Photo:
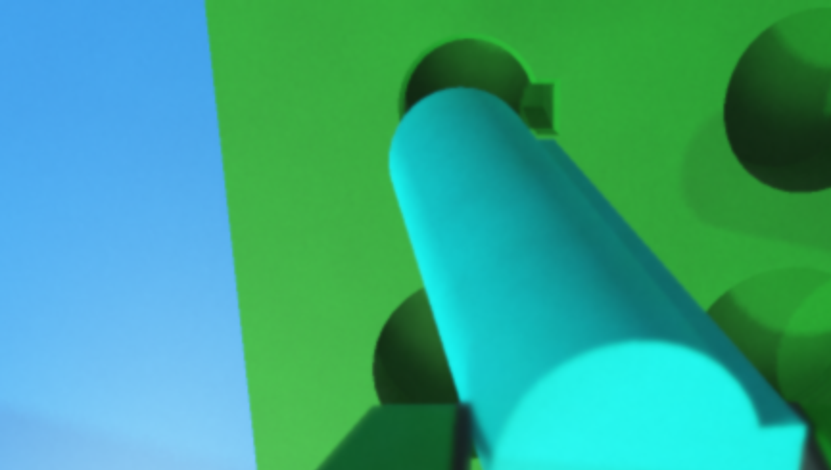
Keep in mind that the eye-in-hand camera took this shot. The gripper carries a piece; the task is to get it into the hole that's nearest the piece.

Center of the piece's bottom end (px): (460, 161)
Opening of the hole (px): (469, 108)
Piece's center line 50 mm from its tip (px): (521, 273)
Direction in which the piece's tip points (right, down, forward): [-0.16, -0.47, 0.87]

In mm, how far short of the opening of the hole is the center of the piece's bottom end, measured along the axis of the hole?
Can't tell exactly from nearly end-on: probably 25 to 47 mm. A side view would settle it.
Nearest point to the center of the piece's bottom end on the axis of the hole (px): (481, 165)
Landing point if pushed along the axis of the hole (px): (452, 104)

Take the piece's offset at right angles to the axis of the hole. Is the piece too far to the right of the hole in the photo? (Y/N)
N

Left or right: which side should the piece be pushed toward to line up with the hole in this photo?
right
